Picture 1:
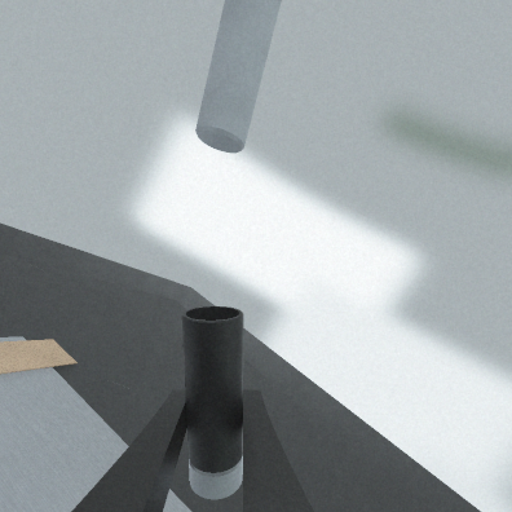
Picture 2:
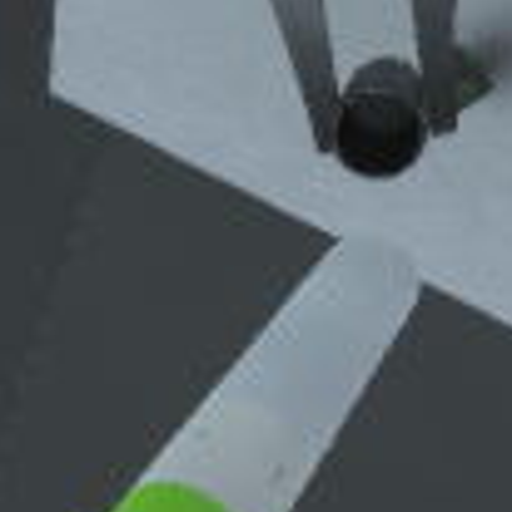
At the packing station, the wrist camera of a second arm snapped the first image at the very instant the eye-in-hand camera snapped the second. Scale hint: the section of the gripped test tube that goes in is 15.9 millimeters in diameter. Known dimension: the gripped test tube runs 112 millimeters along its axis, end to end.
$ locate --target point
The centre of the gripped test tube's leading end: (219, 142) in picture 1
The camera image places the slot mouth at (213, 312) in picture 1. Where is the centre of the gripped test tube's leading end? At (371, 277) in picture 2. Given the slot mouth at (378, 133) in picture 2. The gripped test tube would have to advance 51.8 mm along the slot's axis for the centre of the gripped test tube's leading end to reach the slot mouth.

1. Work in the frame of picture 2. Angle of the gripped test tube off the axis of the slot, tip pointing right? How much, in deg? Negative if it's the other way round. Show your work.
Tip at (371, 277)
50 mm back along its center line: (260, 433)
If it were straight, that would be at (357, 397)
The difference has a component of 95.9 px left
At about 8.23 px/mm, that's 95.9 / 8.23 = 11.7 mm
Its rear end leans asin(11.7 / 50) = 14° that way, so its tip points right
=> 14
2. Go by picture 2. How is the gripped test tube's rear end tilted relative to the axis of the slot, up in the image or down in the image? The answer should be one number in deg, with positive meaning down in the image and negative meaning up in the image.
8
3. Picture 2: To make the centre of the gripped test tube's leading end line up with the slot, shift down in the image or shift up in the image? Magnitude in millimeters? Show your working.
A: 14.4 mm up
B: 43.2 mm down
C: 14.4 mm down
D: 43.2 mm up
Tip at (371, 277), slot at (378, 133)
Gap along the axis ≈ 51.8 mm
Pushed straight in, it lands at (380, 203)
Its miss has a component of 70.0 px down in the image
Scale that way ≈ 4.86 px/mm
Offset = 70.0 / 4.86 = 14.4 mm
=> A
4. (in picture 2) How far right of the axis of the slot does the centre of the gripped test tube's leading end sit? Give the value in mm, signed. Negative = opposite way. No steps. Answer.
1.5
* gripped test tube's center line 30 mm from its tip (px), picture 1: (244, 38)
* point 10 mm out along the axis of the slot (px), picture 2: (376, 142)
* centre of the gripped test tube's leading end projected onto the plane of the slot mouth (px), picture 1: (221, 302)
